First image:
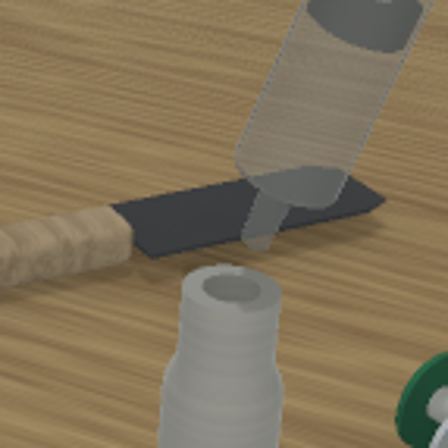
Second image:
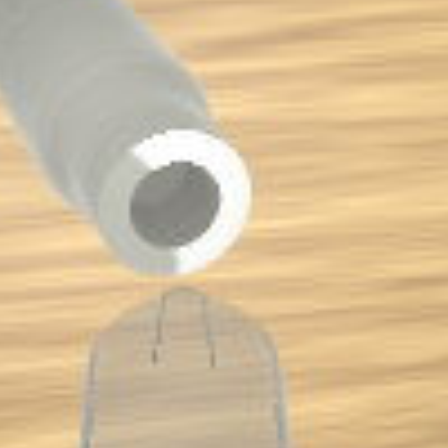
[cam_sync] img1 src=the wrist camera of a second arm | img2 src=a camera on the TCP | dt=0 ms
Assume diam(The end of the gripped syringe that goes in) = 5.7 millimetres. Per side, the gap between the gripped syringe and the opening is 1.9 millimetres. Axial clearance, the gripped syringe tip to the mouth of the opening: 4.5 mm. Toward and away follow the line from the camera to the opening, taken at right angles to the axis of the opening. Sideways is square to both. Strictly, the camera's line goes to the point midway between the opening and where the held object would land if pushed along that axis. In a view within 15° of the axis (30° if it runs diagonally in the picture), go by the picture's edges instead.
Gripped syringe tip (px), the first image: (254, 242)
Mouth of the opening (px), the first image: (231, 288)
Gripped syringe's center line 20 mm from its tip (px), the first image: (300, 142)
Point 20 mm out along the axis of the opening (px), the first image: (241, 175)
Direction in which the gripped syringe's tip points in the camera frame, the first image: [-0.28, 0.82, 0.50]
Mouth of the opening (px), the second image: (175, 205)
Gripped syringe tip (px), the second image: (183, 303)
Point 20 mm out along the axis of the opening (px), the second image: (243, 299)
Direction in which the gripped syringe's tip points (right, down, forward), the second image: [0.02, -0.45, 0.89]
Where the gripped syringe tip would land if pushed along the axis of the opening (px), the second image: (169, 283)
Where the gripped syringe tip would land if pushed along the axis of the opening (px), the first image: (251, 266)
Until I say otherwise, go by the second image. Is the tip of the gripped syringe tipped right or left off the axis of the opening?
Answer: Right
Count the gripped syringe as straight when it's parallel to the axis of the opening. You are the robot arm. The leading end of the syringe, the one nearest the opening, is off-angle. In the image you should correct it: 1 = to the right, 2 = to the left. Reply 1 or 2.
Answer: 2
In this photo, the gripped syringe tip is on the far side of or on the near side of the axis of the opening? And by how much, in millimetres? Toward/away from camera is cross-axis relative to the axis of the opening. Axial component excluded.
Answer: 7.2 mm to the far side
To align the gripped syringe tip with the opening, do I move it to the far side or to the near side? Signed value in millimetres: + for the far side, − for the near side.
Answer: -7.2
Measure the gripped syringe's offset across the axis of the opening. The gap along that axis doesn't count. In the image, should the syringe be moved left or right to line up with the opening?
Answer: Right
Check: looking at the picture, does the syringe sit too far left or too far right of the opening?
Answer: Too far left
